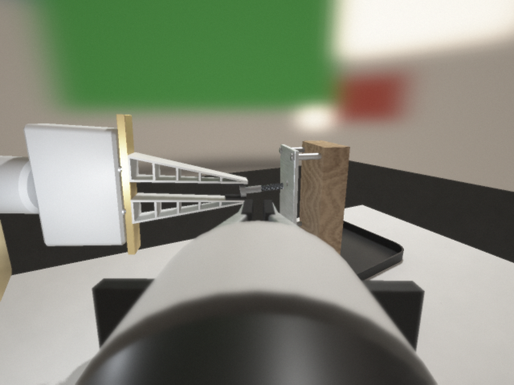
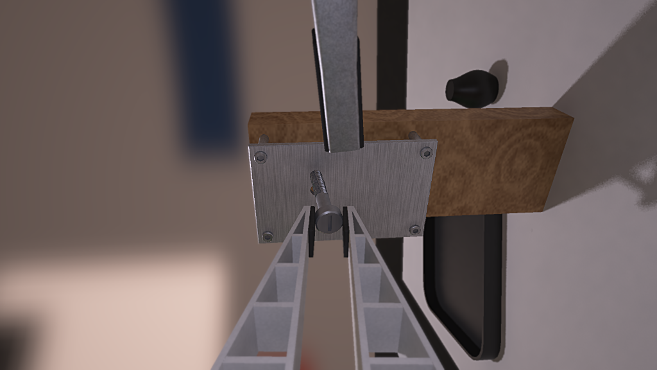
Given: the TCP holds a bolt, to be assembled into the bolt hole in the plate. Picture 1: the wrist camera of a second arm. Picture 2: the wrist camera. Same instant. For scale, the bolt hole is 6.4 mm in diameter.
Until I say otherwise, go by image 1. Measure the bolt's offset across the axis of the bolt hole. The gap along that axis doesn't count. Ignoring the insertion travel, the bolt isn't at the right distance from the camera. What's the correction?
Move it farther from the camera.
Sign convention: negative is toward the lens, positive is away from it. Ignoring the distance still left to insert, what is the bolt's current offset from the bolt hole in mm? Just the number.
-11.4
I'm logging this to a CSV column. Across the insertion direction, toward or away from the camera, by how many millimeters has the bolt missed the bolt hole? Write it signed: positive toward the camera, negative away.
11.4
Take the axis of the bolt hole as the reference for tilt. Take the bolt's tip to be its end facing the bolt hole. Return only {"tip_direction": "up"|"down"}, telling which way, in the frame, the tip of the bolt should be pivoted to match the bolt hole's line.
{"tip_direction": "down"}
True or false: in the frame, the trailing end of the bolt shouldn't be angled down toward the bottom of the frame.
True
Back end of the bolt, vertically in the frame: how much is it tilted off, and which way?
4°, down
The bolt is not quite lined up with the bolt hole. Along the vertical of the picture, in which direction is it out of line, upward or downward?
Downward
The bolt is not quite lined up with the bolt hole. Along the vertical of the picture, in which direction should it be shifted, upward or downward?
Upward
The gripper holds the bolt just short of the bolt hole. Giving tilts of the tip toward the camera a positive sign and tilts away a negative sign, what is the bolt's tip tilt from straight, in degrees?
+5°
